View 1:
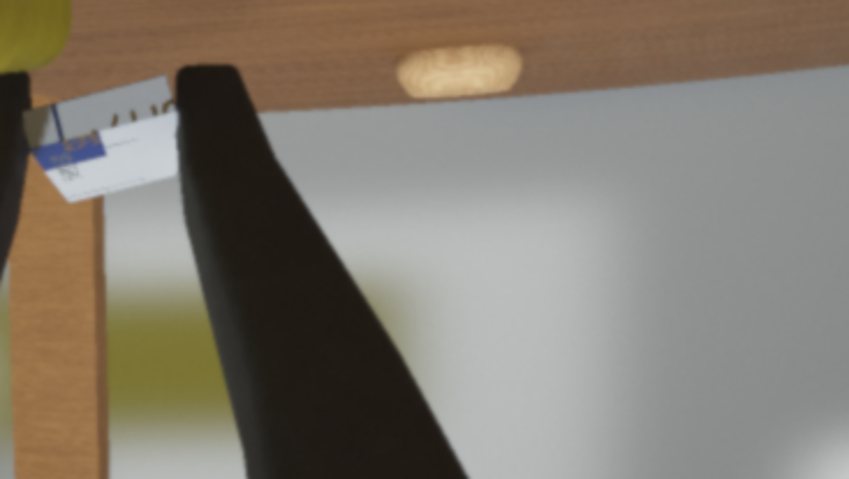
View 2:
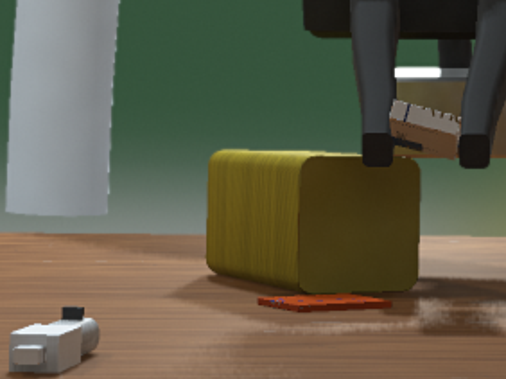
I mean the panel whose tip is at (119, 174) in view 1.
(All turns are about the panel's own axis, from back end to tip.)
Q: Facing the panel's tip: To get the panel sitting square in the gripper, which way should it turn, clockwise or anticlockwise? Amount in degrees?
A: Anticlockwise, 14 deg
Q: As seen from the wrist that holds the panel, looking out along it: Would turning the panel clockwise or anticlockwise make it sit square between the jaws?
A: Clockwise
